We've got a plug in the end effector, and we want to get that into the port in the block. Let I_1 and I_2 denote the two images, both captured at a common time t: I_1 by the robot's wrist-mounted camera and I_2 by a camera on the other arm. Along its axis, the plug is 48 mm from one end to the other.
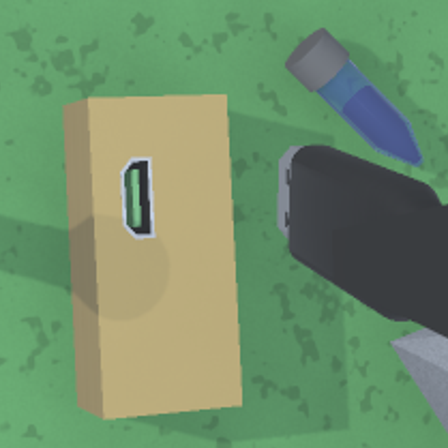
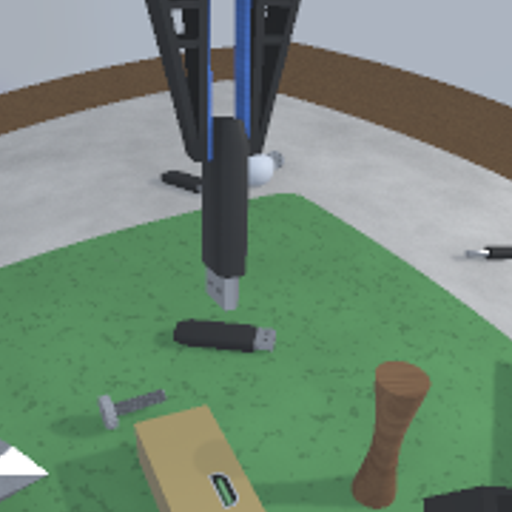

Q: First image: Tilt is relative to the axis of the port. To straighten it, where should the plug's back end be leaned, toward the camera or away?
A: It should be leaned away from the camera.

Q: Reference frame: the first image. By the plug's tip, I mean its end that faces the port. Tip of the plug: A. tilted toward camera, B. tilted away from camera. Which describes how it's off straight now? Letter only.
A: B

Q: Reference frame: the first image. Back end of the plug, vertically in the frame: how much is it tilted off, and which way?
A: 10°, down

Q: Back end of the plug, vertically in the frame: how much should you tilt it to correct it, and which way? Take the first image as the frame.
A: 10°, up

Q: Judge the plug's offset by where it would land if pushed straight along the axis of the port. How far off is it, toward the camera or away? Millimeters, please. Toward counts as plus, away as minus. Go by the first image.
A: -0.8 mm
